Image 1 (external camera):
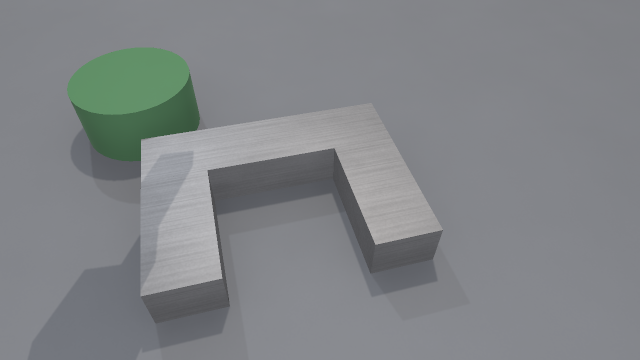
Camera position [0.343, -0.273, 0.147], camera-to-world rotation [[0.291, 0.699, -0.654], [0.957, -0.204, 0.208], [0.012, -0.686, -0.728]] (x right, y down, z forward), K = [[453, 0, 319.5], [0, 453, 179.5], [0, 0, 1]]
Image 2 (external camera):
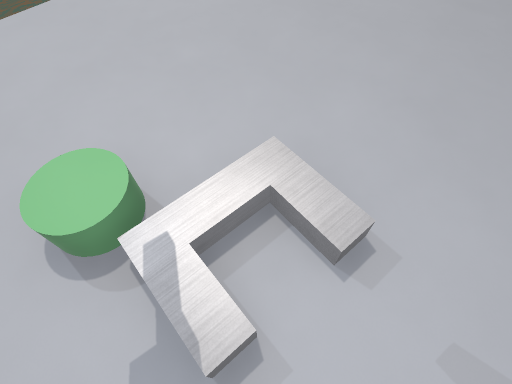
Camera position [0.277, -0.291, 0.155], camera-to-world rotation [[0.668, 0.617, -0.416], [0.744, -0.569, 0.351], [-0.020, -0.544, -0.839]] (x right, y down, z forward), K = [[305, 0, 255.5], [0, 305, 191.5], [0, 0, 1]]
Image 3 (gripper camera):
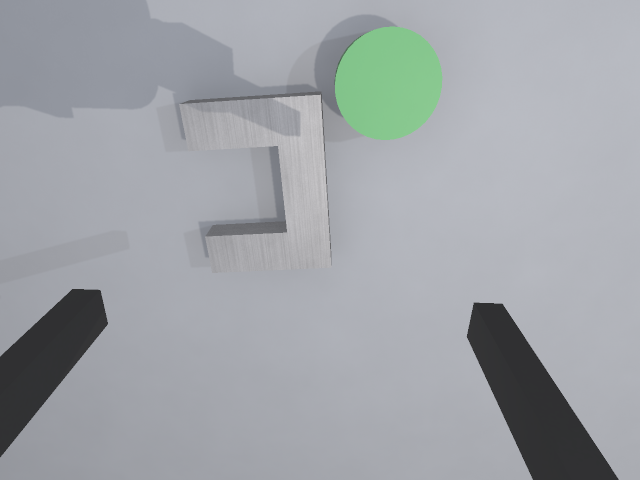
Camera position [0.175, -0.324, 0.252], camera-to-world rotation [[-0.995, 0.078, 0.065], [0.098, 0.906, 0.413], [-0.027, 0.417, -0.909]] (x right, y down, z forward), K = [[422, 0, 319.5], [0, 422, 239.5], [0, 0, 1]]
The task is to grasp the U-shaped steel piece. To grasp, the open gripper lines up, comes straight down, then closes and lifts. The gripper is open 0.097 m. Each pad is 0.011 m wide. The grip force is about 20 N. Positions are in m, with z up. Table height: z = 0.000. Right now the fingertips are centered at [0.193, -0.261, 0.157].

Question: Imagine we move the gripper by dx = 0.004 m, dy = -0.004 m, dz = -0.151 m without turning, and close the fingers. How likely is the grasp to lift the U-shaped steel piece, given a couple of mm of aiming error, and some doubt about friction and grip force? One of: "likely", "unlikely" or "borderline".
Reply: borderline

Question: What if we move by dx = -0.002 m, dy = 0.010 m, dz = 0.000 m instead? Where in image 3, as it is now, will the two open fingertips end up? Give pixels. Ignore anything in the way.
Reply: [126, 334] and [475, 347]

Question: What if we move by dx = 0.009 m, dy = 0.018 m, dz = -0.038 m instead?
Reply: [148, 291] and [410, 300]

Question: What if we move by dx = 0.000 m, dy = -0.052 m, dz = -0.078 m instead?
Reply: [163, 78] and [415, 85]

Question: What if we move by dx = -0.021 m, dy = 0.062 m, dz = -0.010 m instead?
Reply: [233, 435] and [513, 446]
